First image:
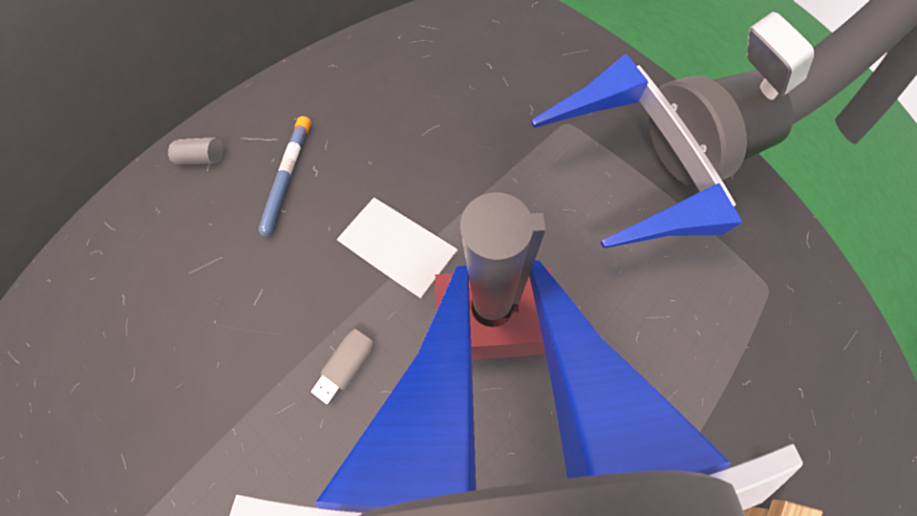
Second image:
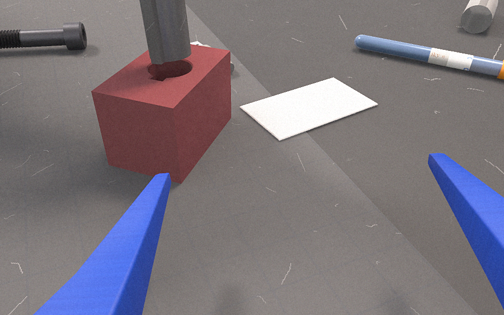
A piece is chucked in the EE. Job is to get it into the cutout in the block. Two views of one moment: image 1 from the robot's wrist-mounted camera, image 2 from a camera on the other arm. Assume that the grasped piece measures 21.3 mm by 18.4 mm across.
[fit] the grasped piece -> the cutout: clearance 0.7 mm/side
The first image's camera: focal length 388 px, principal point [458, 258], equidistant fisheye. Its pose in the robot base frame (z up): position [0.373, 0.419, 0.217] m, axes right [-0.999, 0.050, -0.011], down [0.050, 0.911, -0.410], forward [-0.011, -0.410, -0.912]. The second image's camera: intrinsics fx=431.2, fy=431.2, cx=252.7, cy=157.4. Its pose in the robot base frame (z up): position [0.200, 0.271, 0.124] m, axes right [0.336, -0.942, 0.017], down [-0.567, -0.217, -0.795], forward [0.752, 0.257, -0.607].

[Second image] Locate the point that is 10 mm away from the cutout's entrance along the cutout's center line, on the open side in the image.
[167, 46]

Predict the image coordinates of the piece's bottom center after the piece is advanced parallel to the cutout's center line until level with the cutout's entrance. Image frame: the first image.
[491, 304]

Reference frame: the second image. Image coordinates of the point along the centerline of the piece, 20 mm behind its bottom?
[163, 7]

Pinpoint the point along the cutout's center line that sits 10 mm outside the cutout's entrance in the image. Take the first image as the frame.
[493, 300]

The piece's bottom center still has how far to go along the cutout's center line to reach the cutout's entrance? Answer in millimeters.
6 mm

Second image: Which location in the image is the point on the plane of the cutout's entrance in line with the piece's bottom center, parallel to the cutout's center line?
[172, 67]

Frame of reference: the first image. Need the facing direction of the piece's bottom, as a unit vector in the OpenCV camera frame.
[0.07, 0.32, 0.94]

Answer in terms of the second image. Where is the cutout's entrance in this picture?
[170, 67]

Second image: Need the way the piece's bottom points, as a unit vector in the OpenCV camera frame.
[0.05, 0.85, 0.53]

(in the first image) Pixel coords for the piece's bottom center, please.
[492, 300]

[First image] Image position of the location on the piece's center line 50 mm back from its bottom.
[494, 269]

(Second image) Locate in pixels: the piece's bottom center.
[170, 54]

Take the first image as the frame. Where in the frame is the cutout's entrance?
[492, 306]

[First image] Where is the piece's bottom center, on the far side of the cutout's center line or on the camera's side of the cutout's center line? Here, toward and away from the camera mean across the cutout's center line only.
Far side

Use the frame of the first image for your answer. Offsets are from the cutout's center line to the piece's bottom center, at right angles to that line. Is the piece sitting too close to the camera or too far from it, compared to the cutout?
Too far

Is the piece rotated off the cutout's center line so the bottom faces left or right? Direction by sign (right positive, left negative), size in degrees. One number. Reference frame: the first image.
2

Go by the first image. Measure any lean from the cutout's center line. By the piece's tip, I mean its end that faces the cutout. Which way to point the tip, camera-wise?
Toward the camera.

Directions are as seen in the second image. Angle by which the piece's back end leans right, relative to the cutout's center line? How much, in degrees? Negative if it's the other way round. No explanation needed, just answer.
-3

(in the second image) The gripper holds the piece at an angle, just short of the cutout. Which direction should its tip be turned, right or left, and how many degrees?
Left, 3 degrees
